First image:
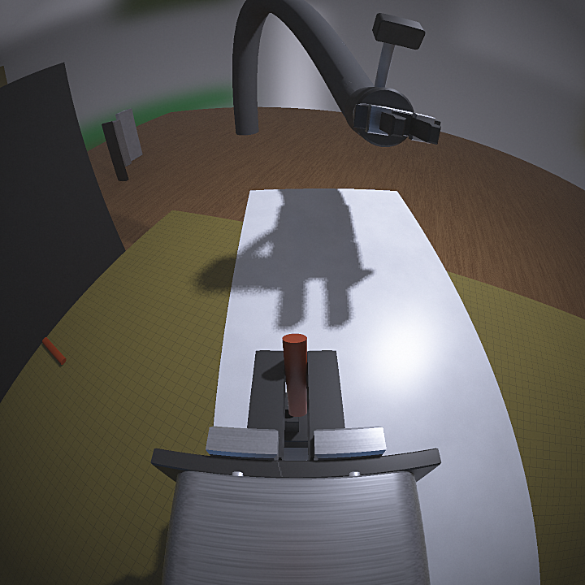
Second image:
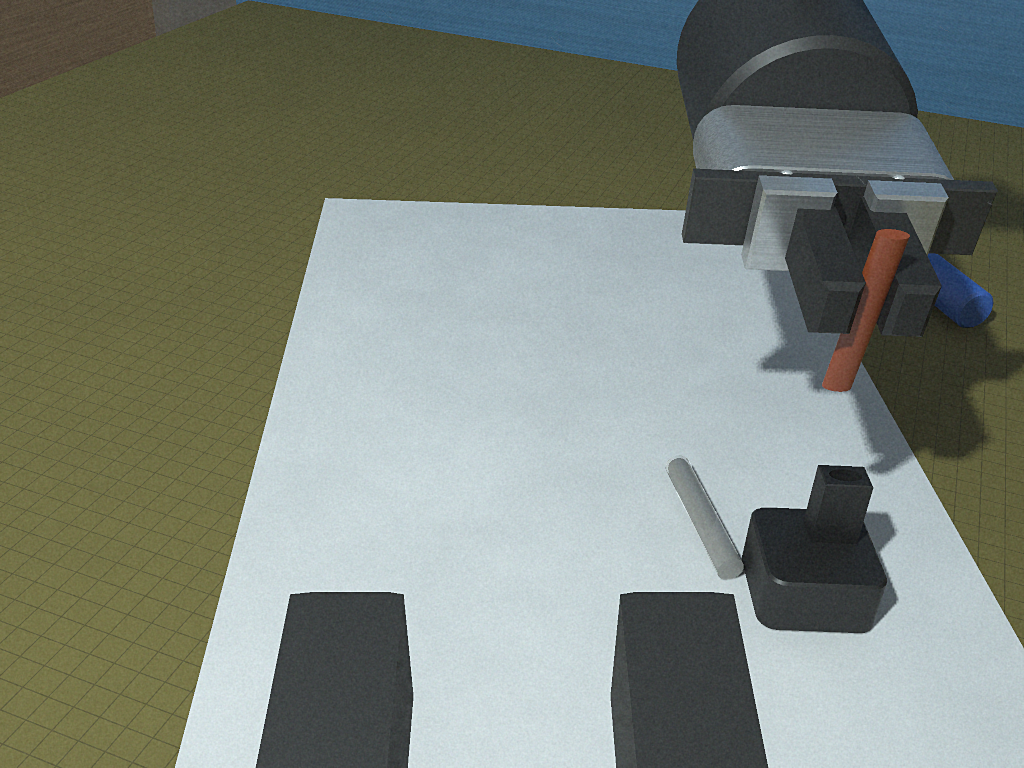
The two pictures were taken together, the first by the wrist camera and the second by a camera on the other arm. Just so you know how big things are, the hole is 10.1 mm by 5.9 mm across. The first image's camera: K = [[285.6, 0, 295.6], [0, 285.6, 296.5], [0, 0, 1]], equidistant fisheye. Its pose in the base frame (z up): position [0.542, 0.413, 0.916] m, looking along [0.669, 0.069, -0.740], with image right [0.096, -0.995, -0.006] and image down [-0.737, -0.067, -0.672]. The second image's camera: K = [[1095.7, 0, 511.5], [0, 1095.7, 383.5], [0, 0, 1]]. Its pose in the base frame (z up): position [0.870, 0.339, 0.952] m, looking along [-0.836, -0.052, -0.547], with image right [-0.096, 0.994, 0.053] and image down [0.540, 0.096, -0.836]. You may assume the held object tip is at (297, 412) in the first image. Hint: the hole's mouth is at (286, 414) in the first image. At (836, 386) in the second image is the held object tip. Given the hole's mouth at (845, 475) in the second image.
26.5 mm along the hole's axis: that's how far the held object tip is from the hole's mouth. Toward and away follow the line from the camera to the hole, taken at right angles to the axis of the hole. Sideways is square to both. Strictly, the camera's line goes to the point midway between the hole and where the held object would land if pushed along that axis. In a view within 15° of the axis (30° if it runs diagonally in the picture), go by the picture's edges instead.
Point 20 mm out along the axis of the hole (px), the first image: (285, 402)
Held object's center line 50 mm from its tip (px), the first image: (294, 347)
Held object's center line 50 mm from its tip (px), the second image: (887, 249)
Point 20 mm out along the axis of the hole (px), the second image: (860, 421)
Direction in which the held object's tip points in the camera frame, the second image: [-0.07, 0.73, 0.68]
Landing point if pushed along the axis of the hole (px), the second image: (818, 457)
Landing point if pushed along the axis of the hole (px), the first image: (297, 427)
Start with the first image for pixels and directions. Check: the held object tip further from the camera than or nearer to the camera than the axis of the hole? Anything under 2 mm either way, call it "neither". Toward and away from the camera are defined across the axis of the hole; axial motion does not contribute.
Nearer
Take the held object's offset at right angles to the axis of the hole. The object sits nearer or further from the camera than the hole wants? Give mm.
Nearer, 8.8 mm.
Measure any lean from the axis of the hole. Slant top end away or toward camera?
toward
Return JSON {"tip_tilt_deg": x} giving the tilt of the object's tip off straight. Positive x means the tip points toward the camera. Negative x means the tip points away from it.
{"tip_tilt_deg": 10}
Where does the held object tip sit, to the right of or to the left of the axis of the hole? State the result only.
Right
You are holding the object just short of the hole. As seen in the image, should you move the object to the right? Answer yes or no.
No
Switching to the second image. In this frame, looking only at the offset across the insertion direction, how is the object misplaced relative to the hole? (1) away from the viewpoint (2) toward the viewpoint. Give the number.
1
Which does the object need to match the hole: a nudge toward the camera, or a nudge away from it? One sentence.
It needs a nudge toward the camera.
